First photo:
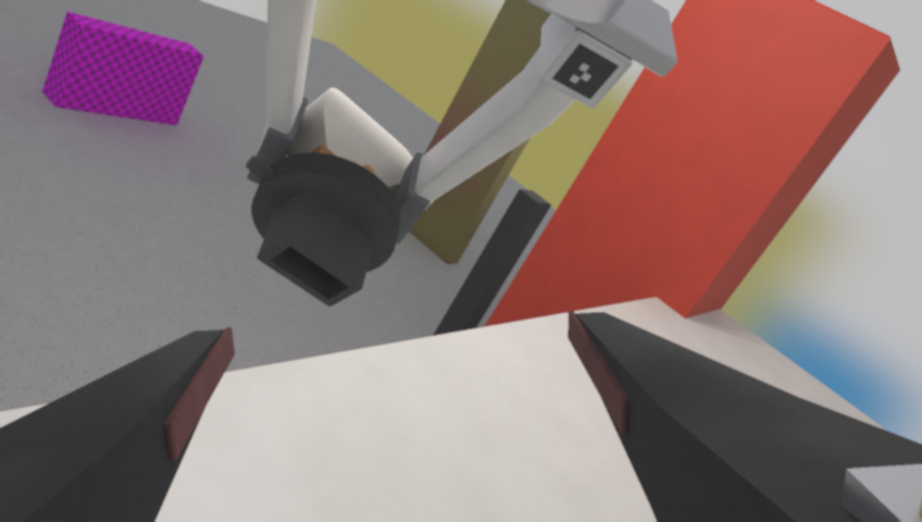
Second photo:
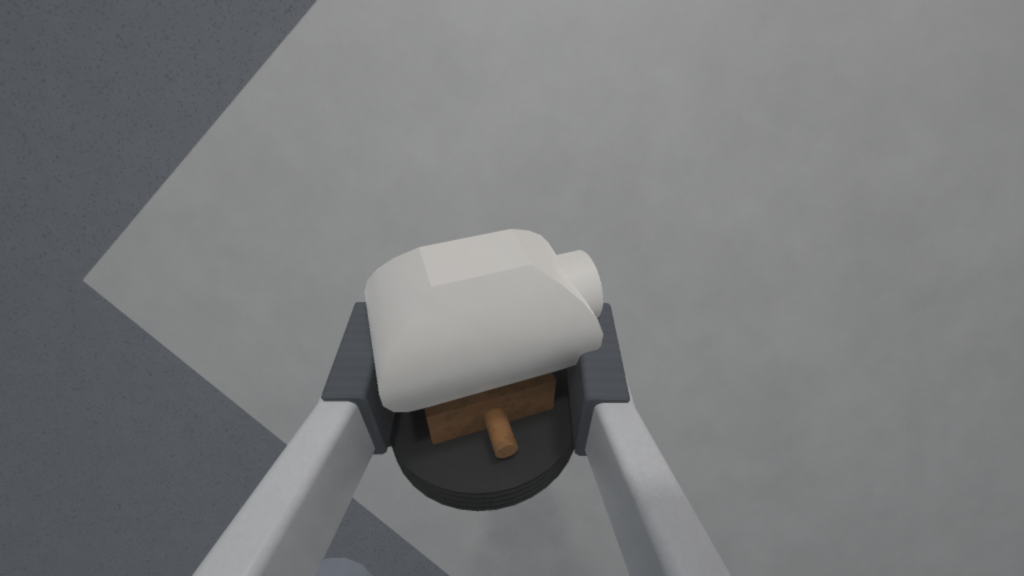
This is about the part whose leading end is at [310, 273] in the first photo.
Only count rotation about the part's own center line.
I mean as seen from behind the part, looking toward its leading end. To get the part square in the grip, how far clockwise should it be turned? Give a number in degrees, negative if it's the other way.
19.0
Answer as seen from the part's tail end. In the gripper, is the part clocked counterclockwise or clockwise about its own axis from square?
Counterclockwise
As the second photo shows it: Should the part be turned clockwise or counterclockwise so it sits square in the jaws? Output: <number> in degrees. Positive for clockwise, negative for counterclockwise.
19.0
